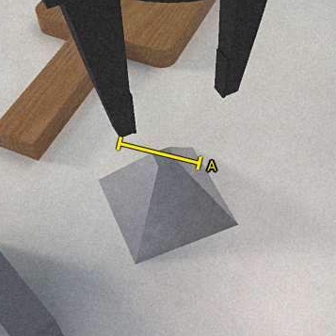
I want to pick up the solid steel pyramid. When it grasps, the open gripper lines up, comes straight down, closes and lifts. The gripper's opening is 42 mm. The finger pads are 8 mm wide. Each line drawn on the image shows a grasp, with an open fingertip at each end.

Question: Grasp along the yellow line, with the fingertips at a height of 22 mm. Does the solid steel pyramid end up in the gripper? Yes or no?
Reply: No
